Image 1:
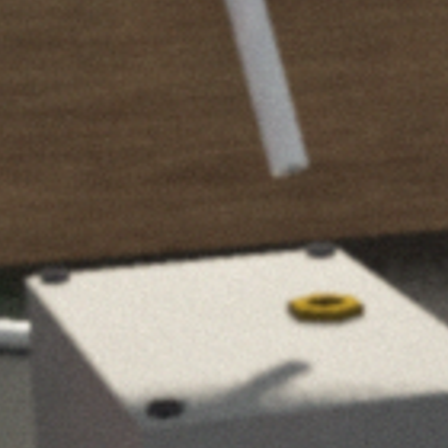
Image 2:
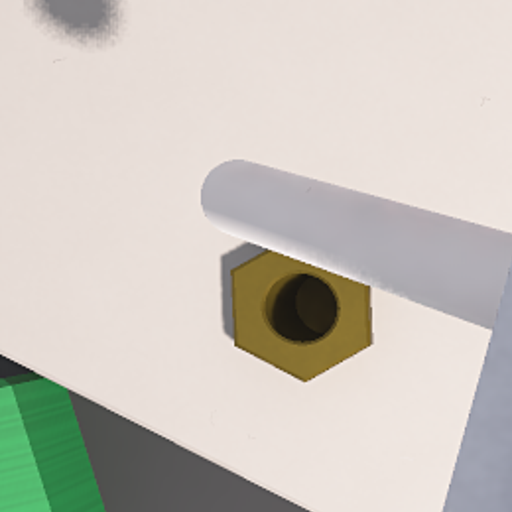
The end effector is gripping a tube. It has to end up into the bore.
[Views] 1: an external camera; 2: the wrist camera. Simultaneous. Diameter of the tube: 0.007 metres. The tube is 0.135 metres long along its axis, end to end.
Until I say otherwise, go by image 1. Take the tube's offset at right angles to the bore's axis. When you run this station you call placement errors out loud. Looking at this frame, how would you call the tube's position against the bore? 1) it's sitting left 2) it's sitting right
1
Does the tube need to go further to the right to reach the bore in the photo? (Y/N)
Y
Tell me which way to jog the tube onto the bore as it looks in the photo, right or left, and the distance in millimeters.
Right, 6.4 millimeters
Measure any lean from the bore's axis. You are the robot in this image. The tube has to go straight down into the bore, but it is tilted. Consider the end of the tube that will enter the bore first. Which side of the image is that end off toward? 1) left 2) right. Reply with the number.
2
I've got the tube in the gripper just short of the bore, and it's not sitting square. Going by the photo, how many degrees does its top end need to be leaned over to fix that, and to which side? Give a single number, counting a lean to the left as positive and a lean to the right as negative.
-13.3°
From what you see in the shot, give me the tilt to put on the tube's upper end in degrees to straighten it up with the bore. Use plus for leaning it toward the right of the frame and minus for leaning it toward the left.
13.3°
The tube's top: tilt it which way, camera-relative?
Toward the camera.
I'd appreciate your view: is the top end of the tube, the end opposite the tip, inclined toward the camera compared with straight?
No
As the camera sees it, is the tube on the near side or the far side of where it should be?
the near side
